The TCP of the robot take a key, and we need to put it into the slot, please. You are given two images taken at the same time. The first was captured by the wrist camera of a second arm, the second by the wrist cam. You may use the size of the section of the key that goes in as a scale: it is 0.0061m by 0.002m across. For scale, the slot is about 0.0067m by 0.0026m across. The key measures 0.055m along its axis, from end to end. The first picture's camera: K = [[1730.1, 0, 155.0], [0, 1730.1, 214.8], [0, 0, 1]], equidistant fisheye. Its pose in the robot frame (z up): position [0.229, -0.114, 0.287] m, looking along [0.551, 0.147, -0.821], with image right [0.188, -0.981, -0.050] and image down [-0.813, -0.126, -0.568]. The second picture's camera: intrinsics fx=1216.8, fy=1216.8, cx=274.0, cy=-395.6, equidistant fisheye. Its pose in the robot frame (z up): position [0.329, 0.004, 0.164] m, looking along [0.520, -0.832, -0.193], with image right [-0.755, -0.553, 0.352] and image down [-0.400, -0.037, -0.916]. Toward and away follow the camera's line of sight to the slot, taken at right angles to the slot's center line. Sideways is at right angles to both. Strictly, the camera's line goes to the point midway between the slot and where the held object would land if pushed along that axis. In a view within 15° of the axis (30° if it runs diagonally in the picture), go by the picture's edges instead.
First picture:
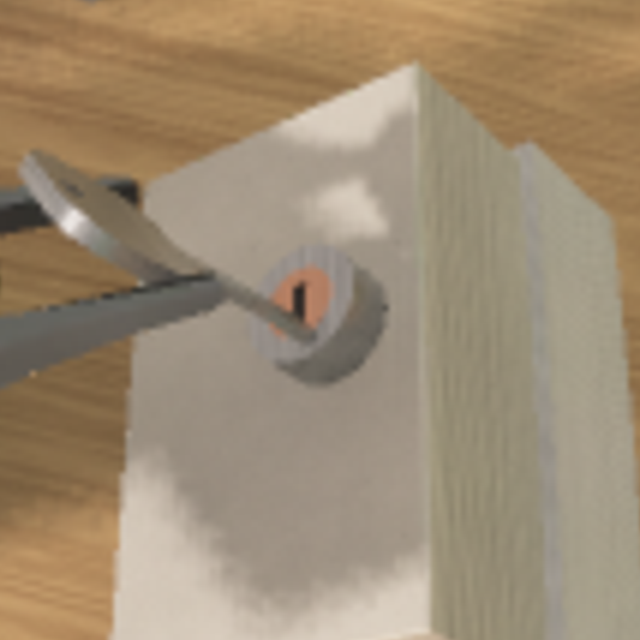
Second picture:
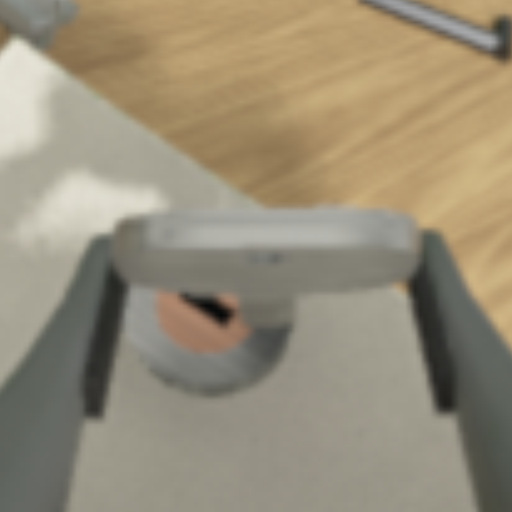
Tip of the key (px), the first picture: (311, 336)
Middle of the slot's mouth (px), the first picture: (299, 302)
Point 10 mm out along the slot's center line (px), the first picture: (259, 273)
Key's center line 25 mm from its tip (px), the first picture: (197, 272)
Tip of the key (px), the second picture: (269, 320)
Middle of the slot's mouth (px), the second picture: (207, 304)
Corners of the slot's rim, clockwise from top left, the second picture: (191, 280), (237, 311), (224, 328), (177, 297)
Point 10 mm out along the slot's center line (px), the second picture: (203, 285)
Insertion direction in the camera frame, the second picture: [0.00, 0.72, 0.70]
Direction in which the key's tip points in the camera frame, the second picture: [0.00, 0.66, 0.75]
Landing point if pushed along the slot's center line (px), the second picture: (269, 320)
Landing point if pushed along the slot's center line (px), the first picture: (312, 337)
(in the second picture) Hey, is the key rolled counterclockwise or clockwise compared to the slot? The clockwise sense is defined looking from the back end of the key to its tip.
Counterclockwise
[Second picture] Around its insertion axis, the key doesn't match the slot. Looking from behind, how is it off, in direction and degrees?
Counter-clockwise by 36°
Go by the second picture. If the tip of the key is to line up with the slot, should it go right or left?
Left
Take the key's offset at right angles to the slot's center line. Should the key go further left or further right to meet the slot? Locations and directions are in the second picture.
left
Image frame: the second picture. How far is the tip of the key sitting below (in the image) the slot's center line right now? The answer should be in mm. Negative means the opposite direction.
2
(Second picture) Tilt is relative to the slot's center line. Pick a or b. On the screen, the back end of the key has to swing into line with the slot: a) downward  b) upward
b
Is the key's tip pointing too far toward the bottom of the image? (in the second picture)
No
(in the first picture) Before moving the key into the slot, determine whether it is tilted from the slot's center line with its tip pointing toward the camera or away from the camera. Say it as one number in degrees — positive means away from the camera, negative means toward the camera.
-1
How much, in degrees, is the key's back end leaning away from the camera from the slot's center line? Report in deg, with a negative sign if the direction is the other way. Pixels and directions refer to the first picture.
1
